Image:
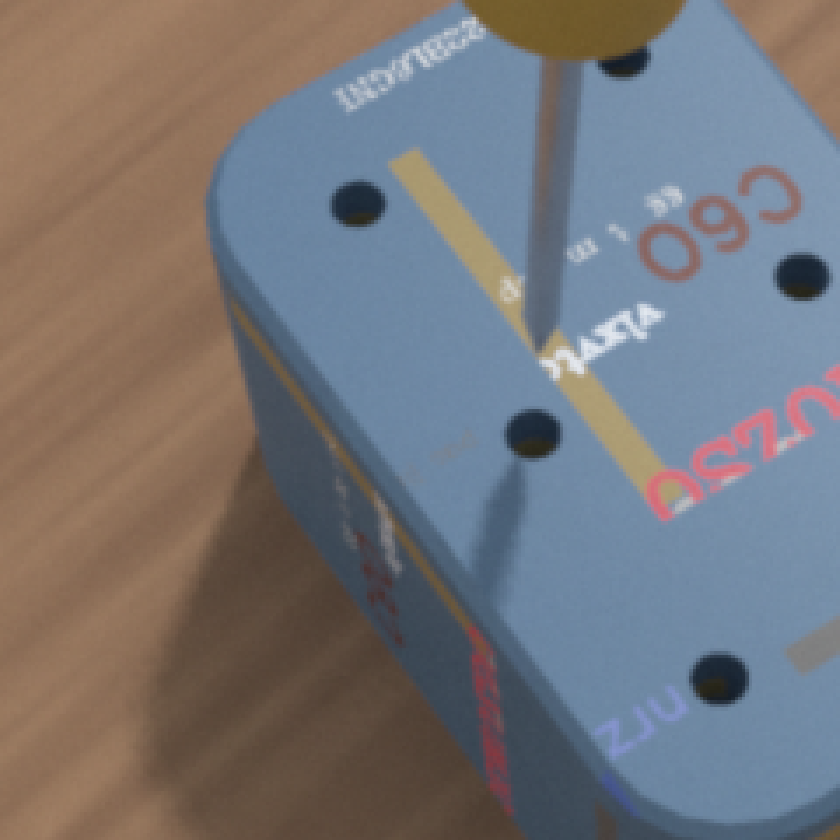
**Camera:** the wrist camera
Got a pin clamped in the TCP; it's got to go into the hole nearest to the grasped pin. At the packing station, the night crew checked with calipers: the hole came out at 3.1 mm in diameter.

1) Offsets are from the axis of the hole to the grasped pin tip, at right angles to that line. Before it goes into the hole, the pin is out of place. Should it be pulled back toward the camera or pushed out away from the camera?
Pulled back
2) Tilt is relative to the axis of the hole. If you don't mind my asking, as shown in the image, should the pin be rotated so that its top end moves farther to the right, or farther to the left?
Its top end should move 5° farther to the left.
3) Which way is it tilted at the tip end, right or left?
left
